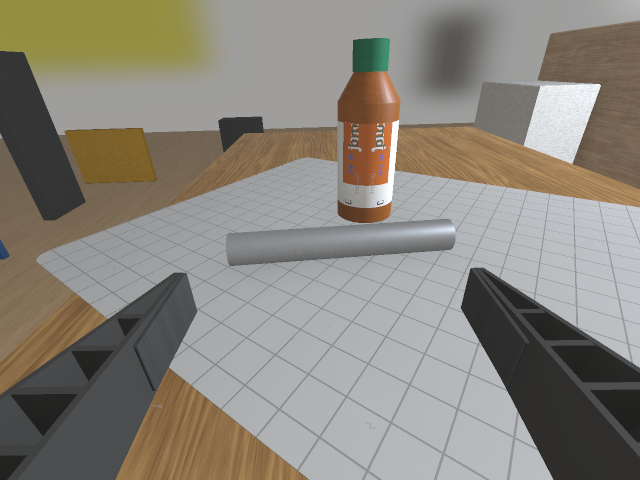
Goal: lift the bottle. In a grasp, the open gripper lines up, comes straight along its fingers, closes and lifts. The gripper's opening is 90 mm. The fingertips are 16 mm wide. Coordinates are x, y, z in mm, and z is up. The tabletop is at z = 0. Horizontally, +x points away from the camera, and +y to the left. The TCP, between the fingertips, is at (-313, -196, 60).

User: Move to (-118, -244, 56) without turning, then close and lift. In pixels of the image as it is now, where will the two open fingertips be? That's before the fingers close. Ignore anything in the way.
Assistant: (325, 156) and (428, 153)

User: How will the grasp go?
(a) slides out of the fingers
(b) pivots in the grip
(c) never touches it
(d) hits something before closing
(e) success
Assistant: e
